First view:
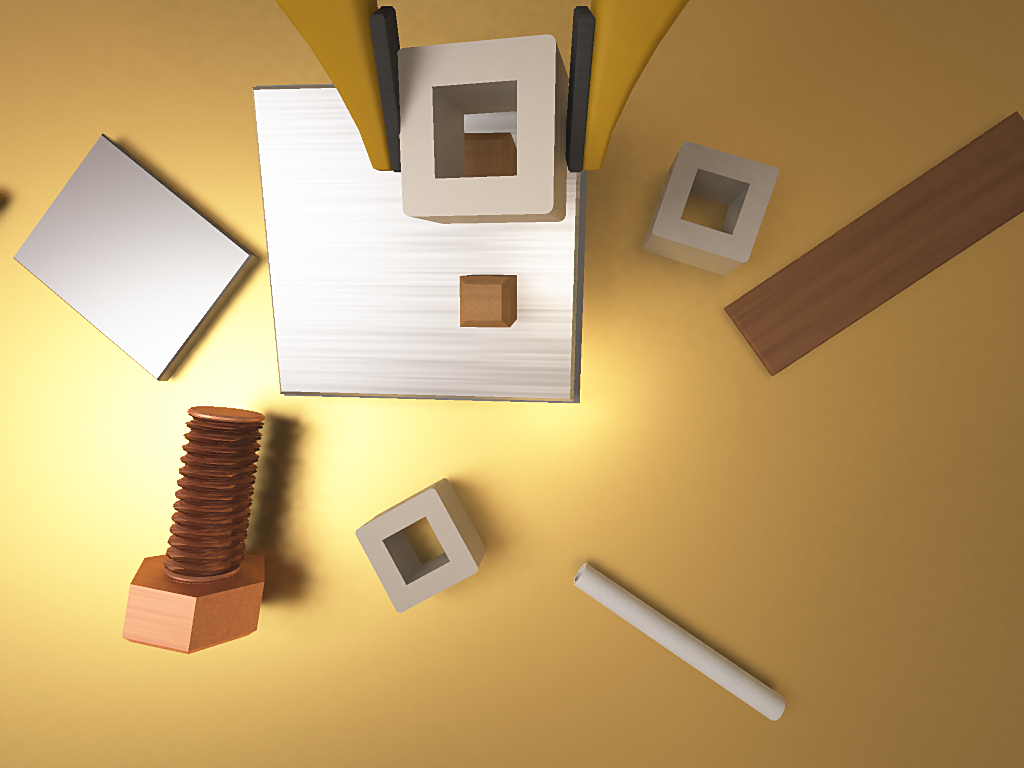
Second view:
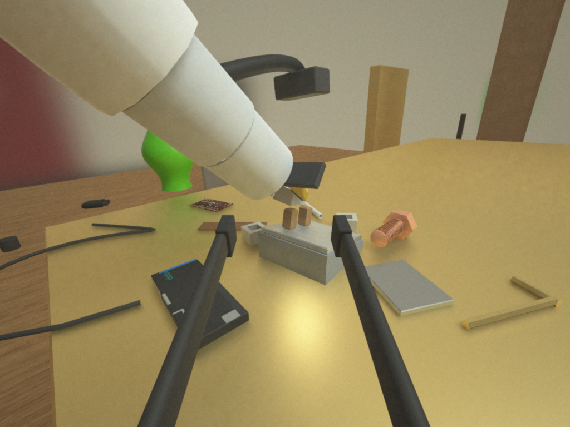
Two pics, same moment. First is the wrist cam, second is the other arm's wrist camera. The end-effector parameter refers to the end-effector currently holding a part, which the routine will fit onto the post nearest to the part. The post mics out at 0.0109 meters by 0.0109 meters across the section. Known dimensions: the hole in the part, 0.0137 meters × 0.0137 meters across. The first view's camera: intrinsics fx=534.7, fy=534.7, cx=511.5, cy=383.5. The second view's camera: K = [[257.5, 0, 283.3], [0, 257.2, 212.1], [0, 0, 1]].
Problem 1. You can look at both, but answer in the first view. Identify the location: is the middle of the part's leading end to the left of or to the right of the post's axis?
right
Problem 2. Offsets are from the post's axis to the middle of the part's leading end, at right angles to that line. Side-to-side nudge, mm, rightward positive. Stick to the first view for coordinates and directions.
-4.2 mm
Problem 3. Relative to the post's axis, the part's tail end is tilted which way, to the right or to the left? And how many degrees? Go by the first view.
8 deg left
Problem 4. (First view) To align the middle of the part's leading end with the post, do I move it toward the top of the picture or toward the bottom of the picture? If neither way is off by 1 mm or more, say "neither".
neither
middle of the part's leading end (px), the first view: (499, 152)
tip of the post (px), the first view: (482, 160)
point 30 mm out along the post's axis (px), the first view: (453, 120)
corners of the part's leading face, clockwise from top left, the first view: (433, 82), (569, 71), (566, 221), (437, 224)
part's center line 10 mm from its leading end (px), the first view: (485, 140)
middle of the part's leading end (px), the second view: (288, 201)
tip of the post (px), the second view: (291, 208)
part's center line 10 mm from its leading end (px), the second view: (290, 192)
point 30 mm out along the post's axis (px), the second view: (294, 180)
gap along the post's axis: 6.7 mm
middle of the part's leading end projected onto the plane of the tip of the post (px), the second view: (288, 207)
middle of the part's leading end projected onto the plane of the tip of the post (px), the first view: (503, 159)
